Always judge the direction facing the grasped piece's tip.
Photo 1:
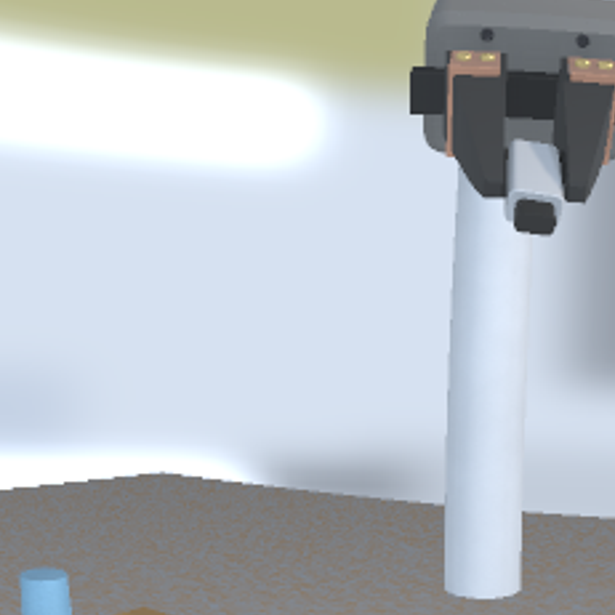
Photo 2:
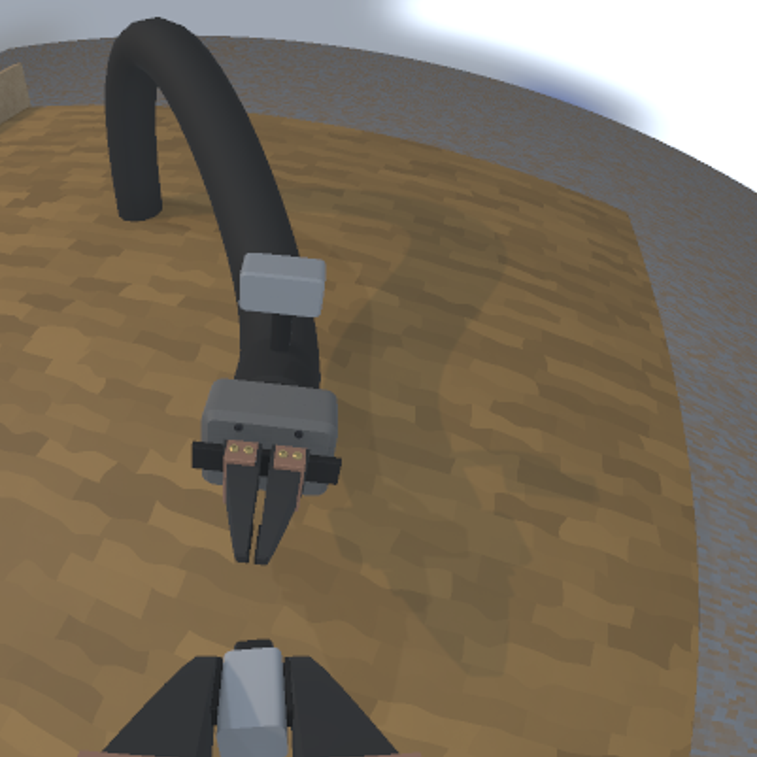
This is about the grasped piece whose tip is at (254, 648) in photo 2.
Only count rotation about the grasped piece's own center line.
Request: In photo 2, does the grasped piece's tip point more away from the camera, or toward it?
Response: Away
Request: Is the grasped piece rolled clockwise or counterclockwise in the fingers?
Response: Clockwise
